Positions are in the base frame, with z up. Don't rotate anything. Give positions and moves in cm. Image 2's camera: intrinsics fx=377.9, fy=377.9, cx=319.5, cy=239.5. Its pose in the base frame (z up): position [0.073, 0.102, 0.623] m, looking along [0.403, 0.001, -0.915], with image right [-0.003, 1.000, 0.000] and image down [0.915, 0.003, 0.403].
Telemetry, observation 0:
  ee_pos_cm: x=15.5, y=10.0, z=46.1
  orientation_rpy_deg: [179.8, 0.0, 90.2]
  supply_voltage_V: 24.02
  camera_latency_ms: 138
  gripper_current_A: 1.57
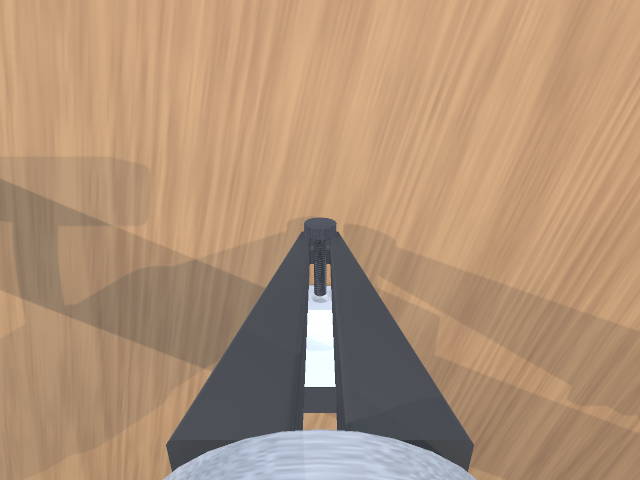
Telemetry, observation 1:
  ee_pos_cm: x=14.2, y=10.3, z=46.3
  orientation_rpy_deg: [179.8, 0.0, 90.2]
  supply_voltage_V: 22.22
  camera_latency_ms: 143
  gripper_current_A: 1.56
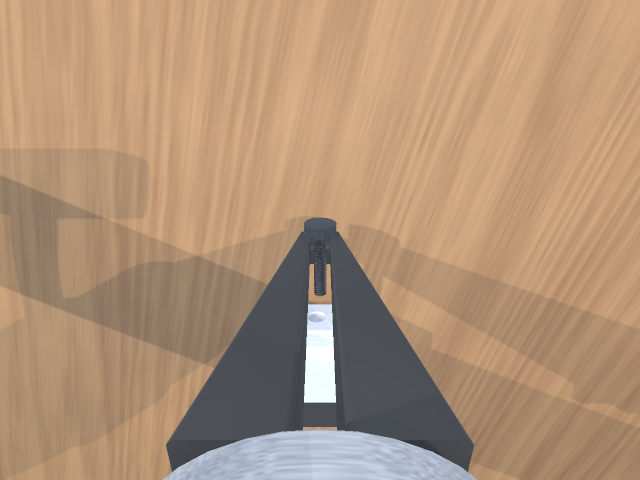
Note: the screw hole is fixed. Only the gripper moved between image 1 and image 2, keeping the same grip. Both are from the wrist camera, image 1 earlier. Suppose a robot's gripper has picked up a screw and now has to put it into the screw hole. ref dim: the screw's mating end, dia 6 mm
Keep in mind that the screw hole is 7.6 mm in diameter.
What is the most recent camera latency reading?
143 ms

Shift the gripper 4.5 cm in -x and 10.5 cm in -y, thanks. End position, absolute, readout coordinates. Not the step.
x=9.7, y=-0.2, z=46.3
